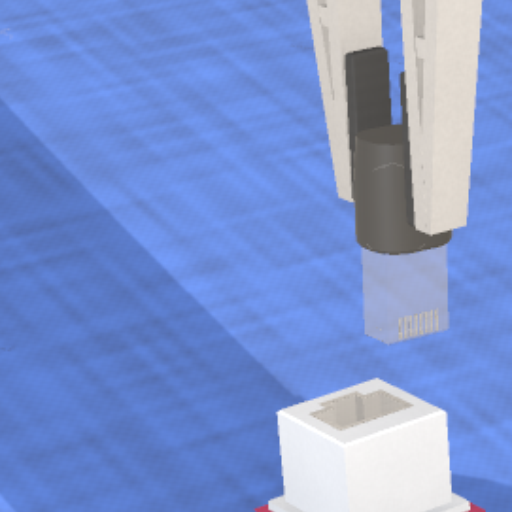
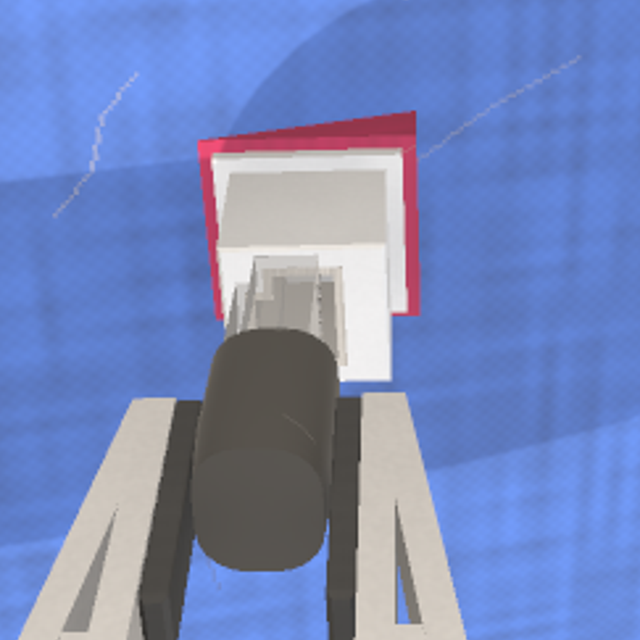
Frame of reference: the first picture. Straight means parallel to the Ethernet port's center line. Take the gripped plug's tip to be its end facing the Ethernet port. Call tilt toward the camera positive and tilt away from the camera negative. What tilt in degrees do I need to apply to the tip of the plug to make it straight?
-3.0°
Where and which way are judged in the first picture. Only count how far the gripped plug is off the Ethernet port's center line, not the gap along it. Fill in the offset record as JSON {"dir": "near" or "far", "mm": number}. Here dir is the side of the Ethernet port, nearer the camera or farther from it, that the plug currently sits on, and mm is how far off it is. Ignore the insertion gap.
{"dir": "far", "mm": 6.0}
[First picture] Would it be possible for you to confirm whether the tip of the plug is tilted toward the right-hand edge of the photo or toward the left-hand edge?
It is tilted toward the left-hand edge.
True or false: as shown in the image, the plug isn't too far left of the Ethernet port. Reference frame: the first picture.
True
